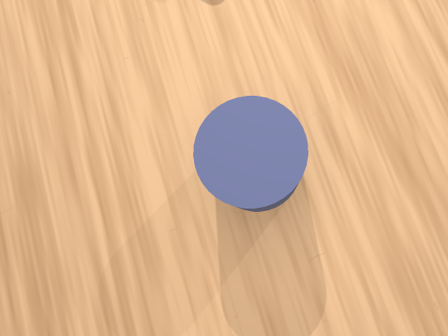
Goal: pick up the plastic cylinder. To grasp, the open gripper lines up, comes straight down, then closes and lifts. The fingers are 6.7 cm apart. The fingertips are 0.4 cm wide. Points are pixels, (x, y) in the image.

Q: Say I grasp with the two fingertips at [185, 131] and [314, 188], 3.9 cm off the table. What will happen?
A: It's held firmly, and lifts cleanly.
